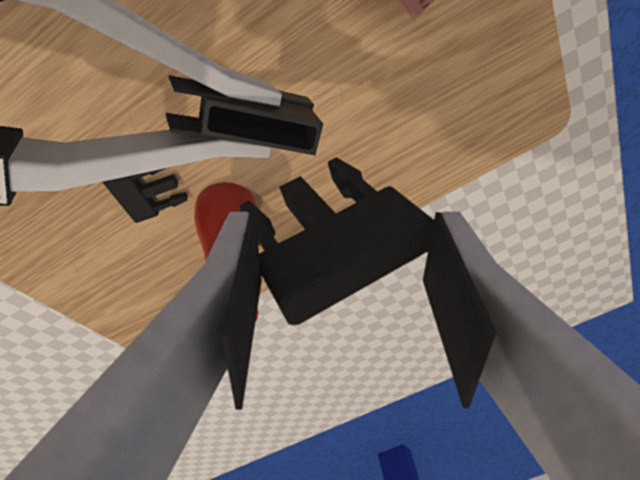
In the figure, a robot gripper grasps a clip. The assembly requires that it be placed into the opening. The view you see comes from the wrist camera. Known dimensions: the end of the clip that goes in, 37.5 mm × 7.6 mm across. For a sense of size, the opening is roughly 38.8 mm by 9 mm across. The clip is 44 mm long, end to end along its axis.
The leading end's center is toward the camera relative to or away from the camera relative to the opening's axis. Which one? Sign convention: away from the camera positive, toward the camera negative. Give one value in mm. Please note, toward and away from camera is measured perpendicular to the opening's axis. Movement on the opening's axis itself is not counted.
11.2
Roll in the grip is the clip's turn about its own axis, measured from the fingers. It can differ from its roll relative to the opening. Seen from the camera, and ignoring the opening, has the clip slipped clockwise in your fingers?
No
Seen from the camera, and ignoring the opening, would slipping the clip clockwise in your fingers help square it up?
Yes
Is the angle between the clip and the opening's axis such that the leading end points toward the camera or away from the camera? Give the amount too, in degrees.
Toward, 8 deg
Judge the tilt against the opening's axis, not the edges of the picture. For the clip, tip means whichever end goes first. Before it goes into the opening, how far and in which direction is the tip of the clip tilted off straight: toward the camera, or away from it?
8° toward the camera
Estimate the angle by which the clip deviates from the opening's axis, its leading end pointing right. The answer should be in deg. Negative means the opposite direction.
-11
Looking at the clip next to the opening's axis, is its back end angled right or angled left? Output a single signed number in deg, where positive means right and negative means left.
11
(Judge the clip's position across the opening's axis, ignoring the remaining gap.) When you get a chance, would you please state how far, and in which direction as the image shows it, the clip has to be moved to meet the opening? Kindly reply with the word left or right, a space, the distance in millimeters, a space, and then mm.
left 1.9 mm
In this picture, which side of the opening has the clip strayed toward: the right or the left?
It has strayed toward the right.
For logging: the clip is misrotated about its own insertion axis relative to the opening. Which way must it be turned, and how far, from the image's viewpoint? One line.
clockwise 32 degrees
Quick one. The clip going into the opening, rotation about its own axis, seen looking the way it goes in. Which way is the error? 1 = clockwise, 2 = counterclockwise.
2
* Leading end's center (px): (292, 190)
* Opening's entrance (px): (263, 129)
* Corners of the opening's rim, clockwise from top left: (209, 105), (318, 127), (312, 151), (206, 130)
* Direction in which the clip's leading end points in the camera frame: [-0.43, -0.53, 0.74]
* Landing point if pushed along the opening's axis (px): (279, 155)
